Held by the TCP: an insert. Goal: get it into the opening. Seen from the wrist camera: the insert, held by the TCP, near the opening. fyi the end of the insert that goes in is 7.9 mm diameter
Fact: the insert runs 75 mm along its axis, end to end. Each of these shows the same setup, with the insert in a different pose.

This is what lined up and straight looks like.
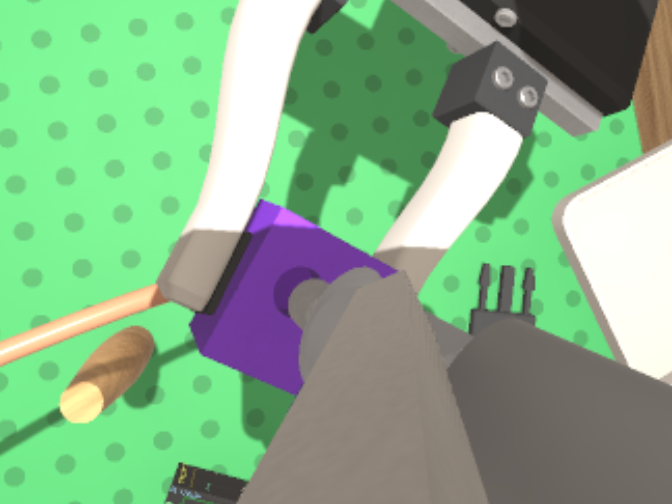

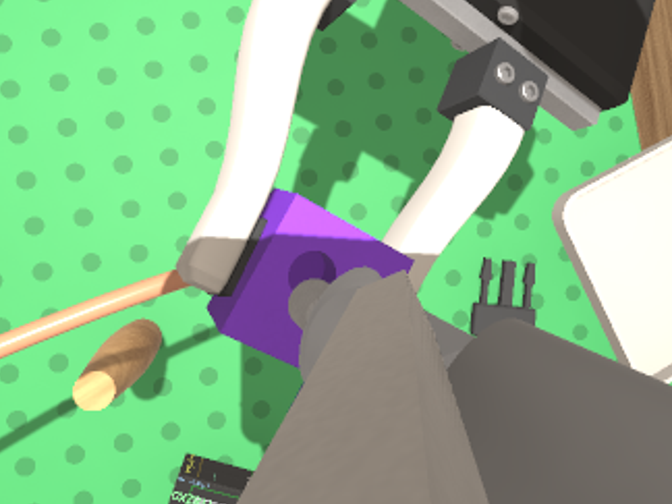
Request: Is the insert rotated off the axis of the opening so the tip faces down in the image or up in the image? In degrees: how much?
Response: 0.0°
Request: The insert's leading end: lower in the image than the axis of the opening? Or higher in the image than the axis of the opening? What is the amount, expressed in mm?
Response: Lower, 1.8 mm
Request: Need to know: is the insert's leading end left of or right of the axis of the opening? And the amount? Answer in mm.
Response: Left, 3.7 mm
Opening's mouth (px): (312, 275)
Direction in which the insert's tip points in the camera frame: [-0.38, -0.05, 0.92]
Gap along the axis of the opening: 12.1 mm

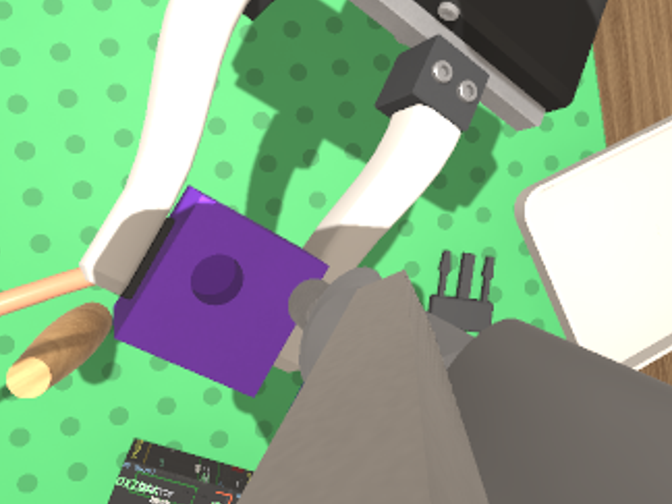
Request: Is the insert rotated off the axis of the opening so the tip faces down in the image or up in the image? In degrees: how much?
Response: Down, 2.4°
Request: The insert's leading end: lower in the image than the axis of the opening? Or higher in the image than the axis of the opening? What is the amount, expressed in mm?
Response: Lower, 1.5 mm
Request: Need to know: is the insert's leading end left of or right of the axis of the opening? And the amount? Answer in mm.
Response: Right, 12.1 mm
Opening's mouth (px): (217, 279)
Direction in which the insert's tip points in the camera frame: [-0.38, -0.05, 0.92]
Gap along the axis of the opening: 14.6 mm

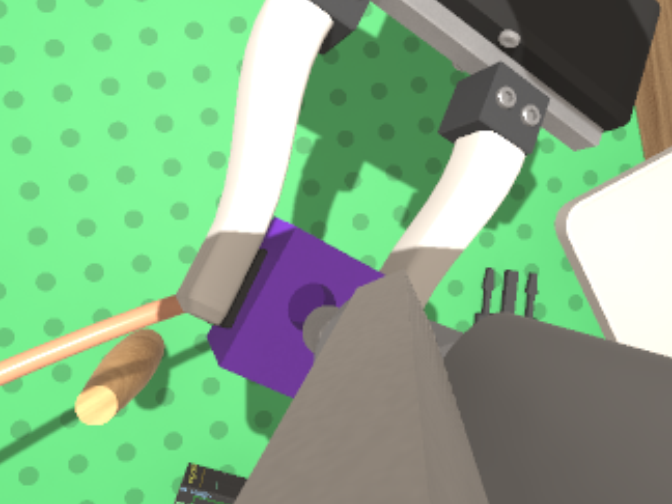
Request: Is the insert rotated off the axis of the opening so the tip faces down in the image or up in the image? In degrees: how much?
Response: Down, 6.2°
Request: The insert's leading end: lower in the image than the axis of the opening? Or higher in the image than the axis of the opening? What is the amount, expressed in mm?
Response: Lower, 0.4 mm
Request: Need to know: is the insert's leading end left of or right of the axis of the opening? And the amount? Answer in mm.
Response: Left, 1.2 mm
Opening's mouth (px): (312, 307)
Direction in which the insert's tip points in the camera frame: [-0.33, 0.05, 0.94]
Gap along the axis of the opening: 12.2 mm

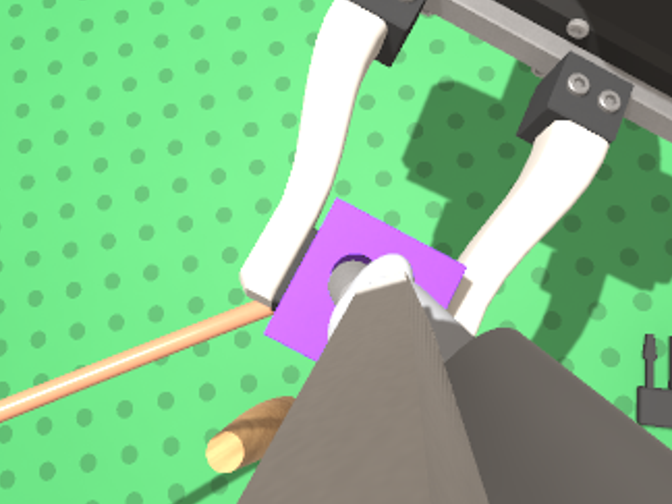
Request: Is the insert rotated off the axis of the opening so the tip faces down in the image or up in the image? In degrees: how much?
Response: Up, 14.4°
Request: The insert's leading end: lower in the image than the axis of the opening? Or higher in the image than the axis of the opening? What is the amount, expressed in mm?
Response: Lower, 0.6 mm
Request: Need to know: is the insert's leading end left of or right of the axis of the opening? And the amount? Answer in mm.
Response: Left, 1.2 mm
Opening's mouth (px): (355, 278)
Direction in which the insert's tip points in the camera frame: [-0.23, -0.12, 0.97]
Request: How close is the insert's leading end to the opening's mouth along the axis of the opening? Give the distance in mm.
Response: Can't tell exactly when looking along the axis: roughly 3 to 15 mm. A side view would help.

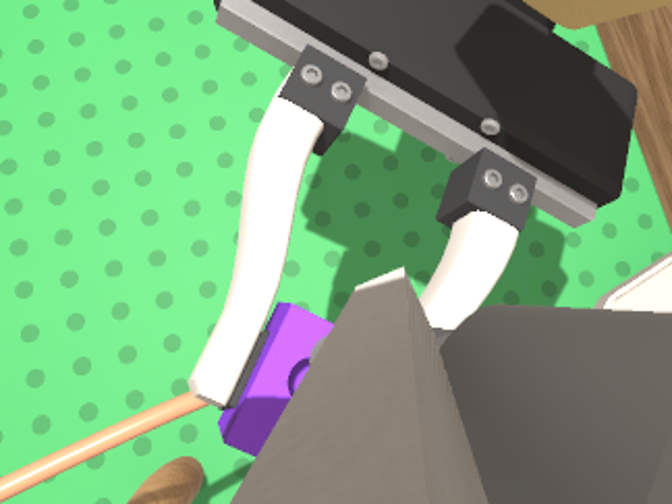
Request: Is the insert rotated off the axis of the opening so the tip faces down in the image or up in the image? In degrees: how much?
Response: Up, 0.1°
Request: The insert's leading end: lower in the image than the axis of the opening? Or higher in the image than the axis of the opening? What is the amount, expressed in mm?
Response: Higher, 6.0 mm
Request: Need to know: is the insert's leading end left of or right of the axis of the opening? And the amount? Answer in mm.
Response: Left, 0.5 mm
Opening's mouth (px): (311, 381)
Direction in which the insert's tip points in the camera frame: [-0.31, 0.16, 0.94]
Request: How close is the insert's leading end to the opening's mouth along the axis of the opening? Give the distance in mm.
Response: Can't tell exactly when looking along the axis: roughly 12 to 25 mm. A side view would help.

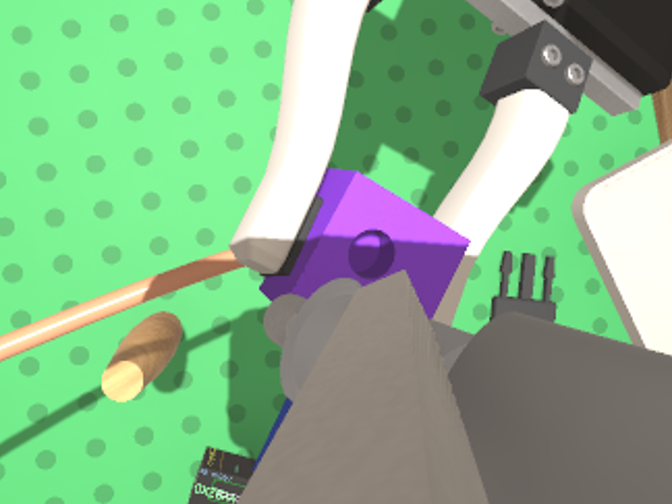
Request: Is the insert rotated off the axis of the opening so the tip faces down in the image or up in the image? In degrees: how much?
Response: Down, 2.8°
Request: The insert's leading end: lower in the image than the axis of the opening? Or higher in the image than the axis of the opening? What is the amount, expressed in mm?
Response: Lower, 7.8 mm
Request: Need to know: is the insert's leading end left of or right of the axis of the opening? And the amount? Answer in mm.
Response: Left, 17.1 mm
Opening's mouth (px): (371, 254)
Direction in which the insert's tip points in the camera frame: [-0.47, 0.00, 0.88]
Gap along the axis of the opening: 7.3 mm

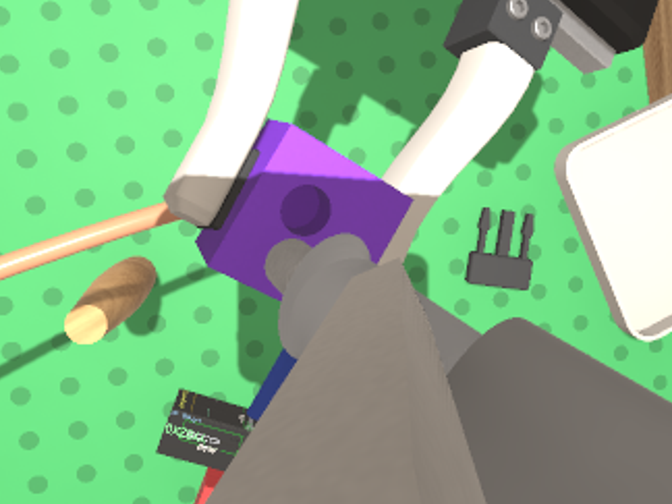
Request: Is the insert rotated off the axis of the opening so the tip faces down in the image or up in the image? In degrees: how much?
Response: Up, 2.9°
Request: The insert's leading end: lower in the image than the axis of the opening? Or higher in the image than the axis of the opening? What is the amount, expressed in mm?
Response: Lower, 6.1 mm
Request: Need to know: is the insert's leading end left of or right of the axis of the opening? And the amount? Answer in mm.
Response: Left, 5.5 mm
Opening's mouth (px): (306, 210)
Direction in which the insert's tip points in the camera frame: [-0.45, -0.18, 0.87]
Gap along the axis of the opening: 9.2 mm
